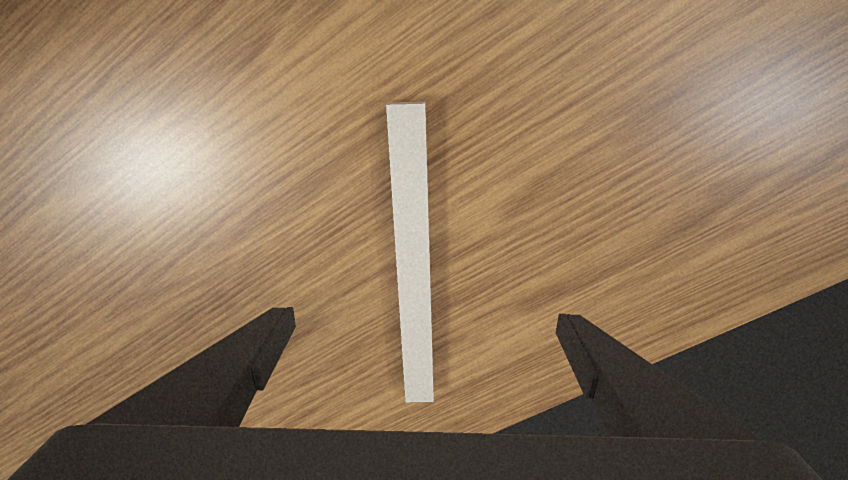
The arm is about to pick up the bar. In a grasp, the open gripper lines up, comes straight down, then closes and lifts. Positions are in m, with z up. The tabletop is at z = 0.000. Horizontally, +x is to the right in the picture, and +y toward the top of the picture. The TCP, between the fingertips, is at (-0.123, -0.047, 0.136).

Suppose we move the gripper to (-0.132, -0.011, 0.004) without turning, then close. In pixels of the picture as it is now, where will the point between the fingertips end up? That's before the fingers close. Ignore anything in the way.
(412, 124)

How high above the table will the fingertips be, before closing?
0.004 m

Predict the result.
It's held firmly, and lifts cleanly.

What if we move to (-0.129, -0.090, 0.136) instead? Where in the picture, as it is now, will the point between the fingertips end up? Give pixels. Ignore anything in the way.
(404, 427)

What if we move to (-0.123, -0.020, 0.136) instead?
(425, 233)

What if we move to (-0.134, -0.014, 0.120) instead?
(386, 191)

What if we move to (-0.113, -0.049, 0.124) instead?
(456, 301)

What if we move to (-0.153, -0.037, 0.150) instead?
(302, 318)

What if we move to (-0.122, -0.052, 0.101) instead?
(427, 274)

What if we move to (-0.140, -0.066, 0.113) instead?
(378, 324)

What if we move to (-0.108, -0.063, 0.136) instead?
(472, 362)
